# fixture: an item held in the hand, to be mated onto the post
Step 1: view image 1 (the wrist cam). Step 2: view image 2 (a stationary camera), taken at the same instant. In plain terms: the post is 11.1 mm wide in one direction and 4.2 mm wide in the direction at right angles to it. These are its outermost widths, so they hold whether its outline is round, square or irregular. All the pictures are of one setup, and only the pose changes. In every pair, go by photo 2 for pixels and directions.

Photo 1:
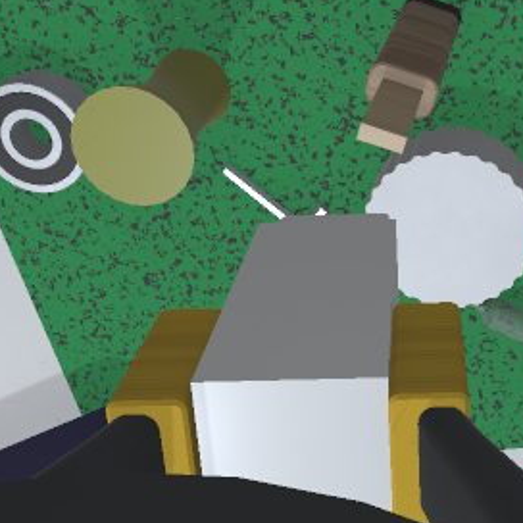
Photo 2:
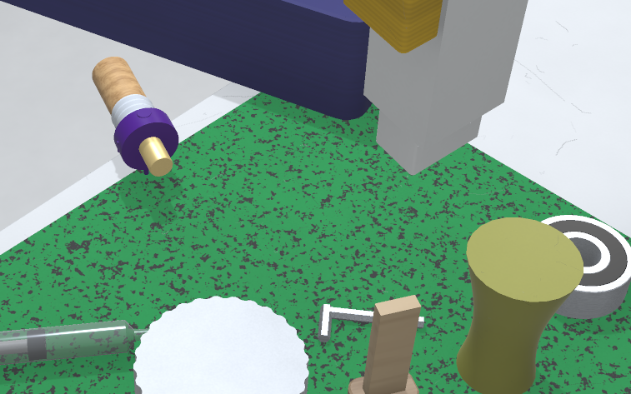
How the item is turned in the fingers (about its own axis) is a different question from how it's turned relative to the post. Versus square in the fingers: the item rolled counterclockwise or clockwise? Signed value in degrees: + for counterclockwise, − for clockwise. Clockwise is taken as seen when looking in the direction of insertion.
0

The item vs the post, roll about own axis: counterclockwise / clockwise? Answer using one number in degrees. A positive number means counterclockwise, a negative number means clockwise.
+19

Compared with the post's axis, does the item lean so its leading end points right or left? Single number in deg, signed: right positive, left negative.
0

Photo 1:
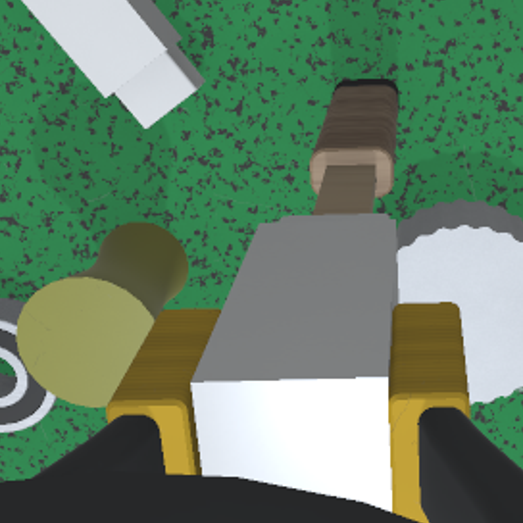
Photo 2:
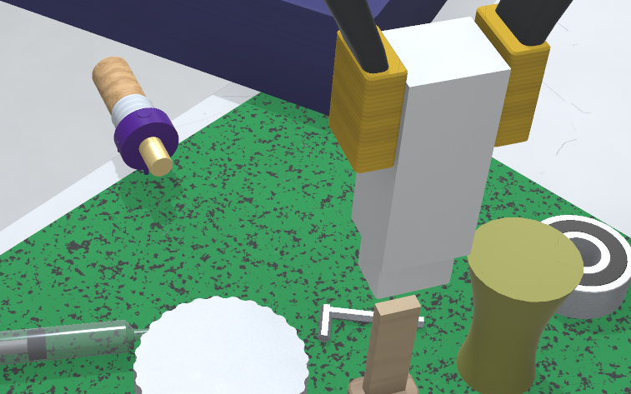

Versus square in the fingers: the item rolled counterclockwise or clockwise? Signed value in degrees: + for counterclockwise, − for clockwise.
0

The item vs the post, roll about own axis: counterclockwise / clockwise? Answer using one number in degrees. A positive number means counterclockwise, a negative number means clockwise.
0

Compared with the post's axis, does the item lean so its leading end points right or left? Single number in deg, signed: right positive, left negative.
0
